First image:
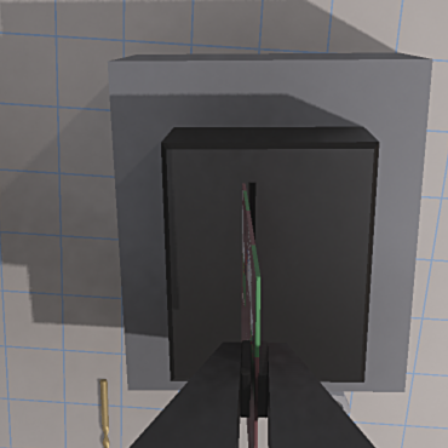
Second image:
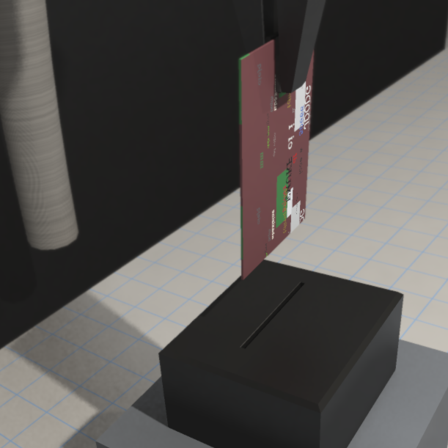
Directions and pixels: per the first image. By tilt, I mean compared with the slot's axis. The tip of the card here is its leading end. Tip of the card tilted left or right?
Left
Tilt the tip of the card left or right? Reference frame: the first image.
Right
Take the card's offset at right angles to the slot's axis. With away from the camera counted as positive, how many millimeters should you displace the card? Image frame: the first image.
6 mm
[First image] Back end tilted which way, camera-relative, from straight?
Away from the camera.
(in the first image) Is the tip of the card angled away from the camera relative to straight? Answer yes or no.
no
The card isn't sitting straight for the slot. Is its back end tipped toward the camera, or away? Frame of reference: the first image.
Away
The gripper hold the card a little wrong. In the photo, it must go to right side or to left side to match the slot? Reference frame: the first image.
Right side
